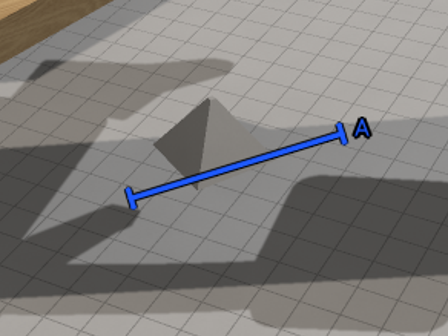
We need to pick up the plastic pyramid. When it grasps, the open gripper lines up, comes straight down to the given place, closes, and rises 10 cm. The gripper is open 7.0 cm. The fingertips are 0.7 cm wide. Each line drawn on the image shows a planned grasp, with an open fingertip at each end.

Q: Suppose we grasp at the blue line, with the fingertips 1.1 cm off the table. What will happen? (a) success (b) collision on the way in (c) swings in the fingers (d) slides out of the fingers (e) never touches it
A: e
